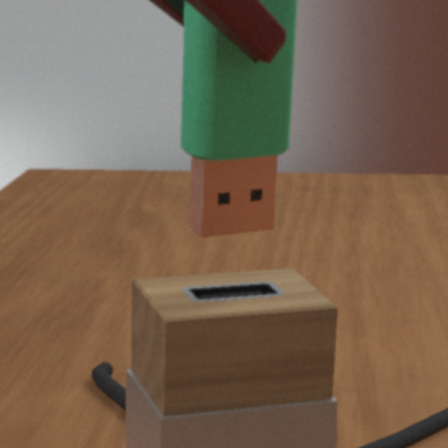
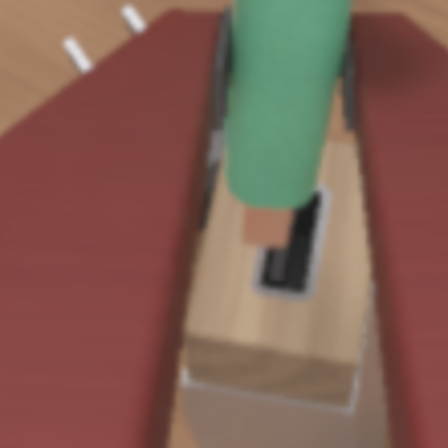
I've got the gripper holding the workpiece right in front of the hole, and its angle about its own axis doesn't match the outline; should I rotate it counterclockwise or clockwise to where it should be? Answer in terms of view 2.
Rotate it 9° clockwise.
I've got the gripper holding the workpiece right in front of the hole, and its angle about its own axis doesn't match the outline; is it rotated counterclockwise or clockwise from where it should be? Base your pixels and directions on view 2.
It's rotated 9° counterclockwise from where it should be.
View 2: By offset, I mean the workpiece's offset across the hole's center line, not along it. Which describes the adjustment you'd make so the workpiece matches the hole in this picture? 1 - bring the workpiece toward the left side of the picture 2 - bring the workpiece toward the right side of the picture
2
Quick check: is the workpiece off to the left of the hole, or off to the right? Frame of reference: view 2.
It's off to the left.
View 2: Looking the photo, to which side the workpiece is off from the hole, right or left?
Left
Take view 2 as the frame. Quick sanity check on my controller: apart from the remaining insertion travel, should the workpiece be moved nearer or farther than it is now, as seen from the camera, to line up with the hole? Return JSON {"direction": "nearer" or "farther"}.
{"direction": "nearer"}
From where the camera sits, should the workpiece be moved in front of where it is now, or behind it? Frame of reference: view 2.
in front
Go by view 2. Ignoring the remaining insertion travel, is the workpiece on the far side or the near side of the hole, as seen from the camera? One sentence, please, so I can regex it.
It is on the far side.
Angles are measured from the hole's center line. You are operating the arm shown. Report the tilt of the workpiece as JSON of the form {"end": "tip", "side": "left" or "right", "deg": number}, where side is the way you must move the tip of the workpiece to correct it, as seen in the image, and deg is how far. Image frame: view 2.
{"end": "tip", "side": "right", "deg": 2}
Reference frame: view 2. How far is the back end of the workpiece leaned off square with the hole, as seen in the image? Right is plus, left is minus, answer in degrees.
2°
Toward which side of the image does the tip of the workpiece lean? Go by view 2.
Left
